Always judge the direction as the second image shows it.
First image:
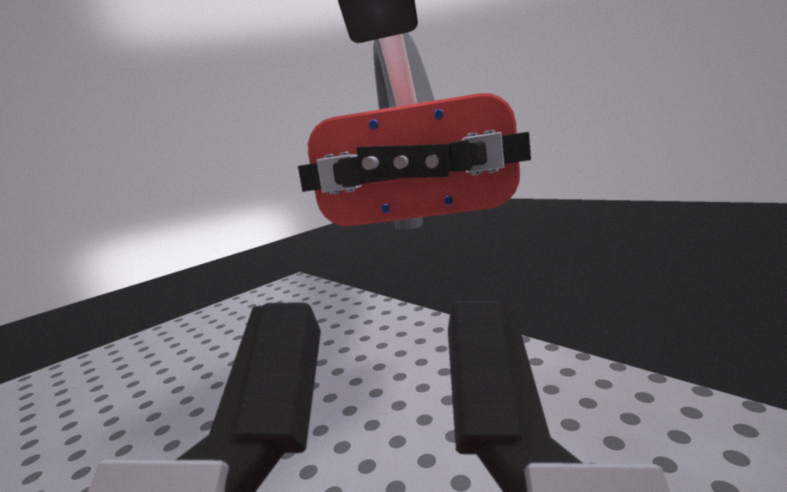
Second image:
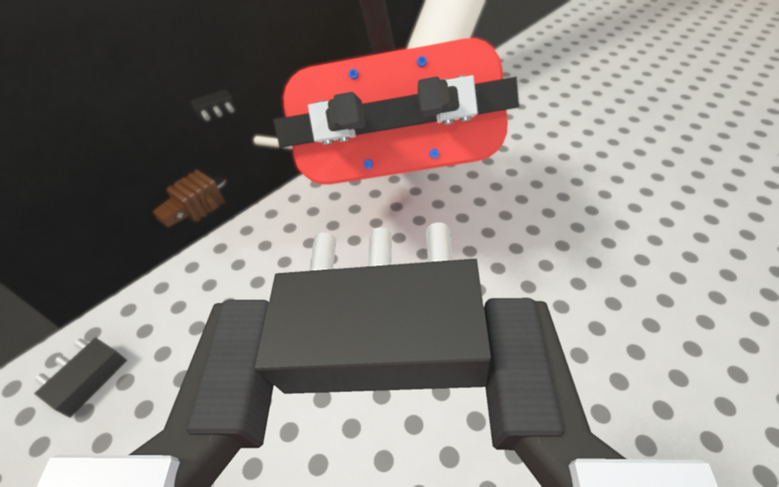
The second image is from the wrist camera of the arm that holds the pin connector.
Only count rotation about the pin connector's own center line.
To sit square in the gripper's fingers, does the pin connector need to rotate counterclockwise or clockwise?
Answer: Clockwise

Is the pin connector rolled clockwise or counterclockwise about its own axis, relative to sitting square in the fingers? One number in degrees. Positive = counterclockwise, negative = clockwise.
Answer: 7
